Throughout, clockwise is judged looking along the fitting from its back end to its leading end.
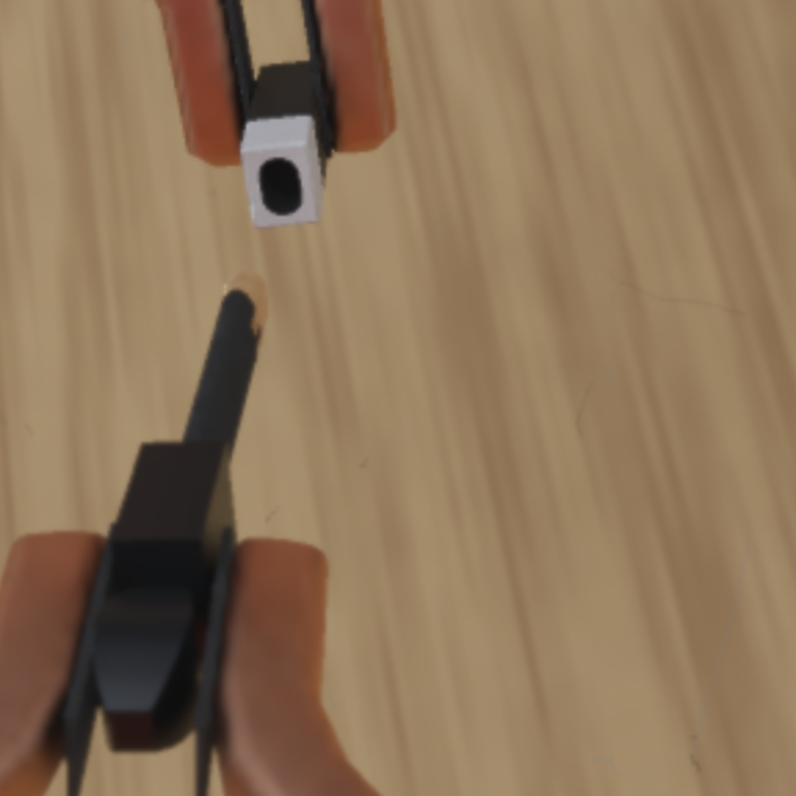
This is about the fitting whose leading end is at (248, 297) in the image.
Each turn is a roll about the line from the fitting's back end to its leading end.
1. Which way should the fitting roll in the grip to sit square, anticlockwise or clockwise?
Clockwise
